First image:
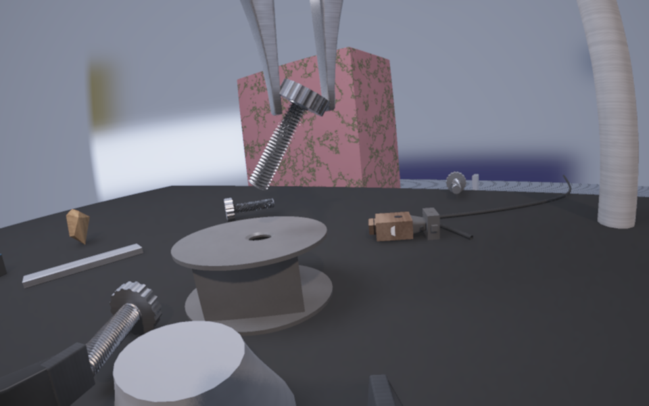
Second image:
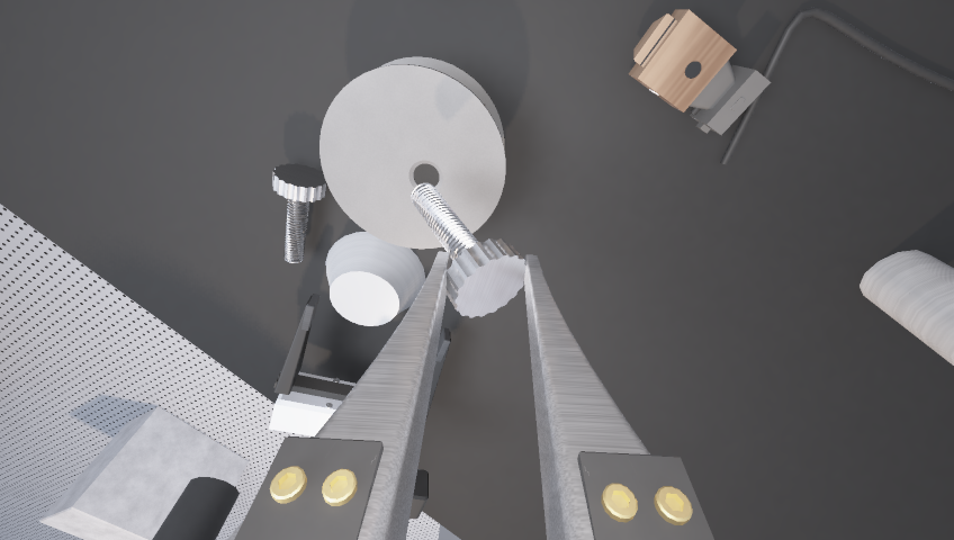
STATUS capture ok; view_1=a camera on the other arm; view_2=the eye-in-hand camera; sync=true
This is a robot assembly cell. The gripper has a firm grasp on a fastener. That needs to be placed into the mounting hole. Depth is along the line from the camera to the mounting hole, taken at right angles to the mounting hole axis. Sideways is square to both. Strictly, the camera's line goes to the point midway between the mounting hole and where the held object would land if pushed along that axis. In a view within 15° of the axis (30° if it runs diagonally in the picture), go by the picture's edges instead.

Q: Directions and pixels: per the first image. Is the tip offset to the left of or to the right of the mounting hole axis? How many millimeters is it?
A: Right, 2.8 mm
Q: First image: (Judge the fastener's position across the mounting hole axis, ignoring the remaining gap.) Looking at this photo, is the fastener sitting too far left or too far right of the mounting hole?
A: It's sitting too far right.
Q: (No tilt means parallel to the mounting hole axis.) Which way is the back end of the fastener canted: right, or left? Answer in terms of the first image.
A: It's canted right.
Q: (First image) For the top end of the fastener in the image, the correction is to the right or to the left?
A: left
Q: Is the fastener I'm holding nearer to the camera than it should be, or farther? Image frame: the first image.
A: It's farther than it should be.
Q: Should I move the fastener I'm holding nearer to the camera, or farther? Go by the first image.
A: I should move it nearer.
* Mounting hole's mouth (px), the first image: (259, 236)
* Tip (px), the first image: (257, 185)
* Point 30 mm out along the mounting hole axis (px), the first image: (252, 184)
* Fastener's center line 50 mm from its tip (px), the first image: (298, 106)
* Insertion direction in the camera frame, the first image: [0.10, 0.98, 0.20]
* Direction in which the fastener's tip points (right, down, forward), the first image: [-0.47, 0.87, 0.17]
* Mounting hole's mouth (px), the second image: (426, 177)
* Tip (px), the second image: (423, 194)
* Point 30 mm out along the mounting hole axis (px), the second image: (415, 202)
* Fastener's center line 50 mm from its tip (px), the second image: (478, 268)
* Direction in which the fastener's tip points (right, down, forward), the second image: [-0.48, -0.65, 0.59]
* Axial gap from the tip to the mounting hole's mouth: 28.4 mm
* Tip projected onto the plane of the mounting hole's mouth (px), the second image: (432, 171)
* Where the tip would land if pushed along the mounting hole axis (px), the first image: (264, 233)
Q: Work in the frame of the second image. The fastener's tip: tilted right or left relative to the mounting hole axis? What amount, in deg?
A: Left, 34°
